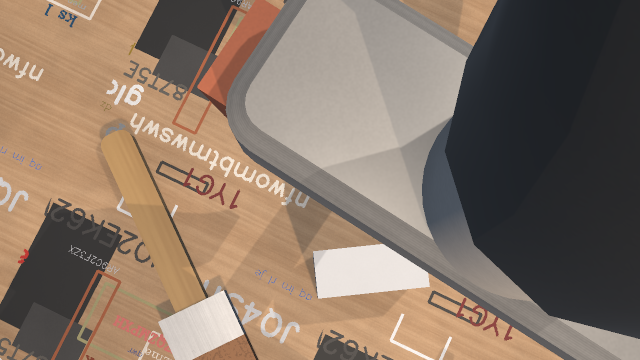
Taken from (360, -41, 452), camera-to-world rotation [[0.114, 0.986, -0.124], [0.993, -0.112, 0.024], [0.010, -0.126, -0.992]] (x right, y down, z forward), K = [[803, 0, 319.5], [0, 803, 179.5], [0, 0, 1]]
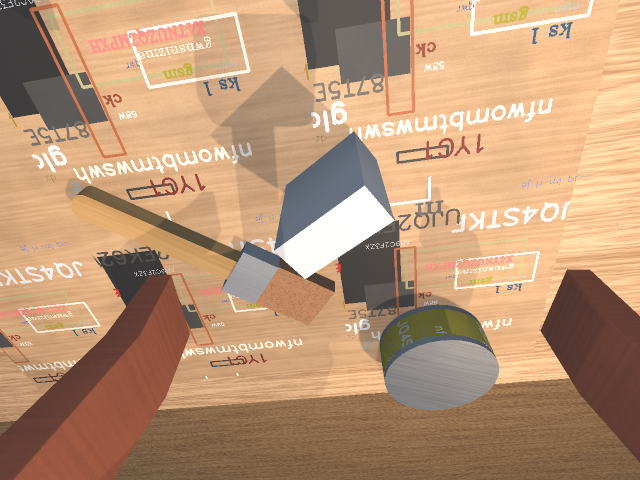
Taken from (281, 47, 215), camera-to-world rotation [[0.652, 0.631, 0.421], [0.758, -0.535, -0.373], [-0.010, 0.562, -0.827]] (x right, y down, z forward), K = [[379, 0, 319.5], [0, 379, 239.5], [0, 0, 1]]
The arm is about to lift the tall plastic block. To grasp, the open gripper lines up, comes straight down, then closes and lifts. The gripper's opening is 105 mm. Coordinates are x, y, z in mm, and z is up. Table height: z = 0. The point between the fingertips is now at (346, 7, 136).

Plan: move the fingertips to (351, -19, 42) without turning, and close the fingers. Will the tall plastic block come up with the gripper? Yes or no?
Yes
